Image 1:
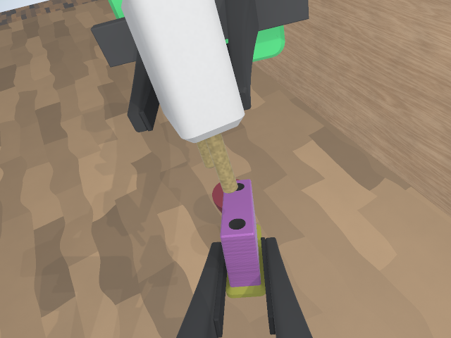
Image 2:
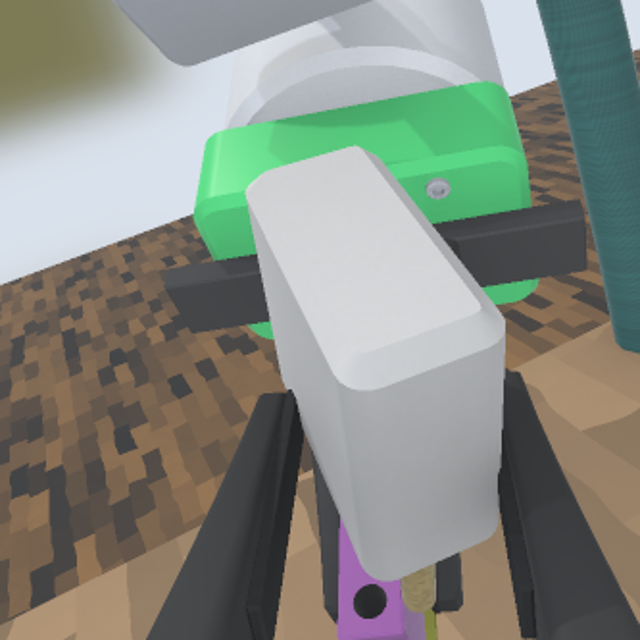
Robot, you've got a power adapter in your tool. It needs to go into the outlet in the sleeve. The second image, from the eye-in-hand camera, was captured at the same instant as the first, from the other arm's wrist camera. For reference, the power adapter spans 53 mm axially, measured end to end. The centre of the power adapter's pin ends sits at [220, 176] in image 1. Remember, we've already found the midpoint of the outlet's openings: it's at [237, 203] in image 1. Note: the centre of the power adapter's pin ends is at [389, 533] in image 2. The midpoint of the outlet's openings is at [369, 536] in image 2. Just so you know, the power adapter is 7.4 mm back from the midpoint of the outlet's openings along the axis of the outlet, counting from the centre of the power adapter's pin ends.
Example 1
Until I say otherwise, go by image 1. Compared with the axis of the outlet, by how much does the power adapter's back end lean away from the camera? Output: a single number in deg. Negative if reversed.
+1.0

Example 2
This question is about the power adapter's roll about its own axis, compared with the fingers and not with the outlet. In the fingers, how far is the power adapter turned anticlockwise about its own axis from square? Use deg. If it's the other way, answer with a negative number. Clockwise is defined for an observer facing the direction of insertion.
+21.9

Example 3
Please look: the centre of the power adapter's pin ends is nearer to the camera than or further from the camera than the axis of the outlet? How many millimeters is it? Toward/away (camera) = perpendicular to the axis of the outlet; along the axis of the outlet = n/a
Further, 5.0 mm

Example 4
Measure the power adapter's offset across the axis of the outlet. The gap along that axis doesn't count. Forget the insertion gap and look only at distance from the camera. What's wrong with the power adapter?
Too far from the camera.

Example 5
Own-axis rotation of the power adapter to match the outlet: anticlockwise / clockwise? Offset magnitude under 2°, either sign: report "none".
Clockwise

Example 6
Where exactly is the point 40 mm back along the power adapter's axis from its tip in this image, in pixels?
[173, 39]

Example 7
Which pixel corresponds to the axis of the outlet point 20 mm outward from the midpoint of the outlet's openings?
[228, 143]

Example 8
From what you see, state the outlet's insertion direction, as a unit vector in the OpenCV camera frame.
[0.14, 0.87, 0.48]

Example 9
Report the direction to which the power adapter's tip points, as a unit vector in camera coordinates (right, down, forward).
[0.28, 0.84, 0.46]

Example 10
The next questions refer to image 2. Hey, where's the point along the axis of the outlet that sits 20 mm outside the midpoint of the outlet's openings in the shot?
[337, 453]

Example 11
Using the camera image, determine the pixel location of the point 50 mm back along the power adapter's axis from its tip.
[361, 254]

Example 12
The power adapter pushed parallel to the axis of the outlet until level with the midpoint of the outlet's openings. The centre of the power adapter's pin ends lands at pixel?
[399, 562]

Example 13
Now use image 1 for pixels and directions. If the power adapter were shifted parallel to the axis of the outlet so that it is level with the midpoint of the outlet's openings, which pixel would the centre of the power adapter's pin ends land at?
[223, 196]

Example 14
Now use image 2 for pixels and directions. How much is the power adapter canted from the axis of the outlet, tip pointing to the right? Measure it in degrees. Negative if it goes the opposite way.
-7.5

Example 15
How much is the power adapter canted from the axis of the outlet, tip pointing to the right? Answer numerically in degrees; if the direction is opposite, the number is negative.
-7.5
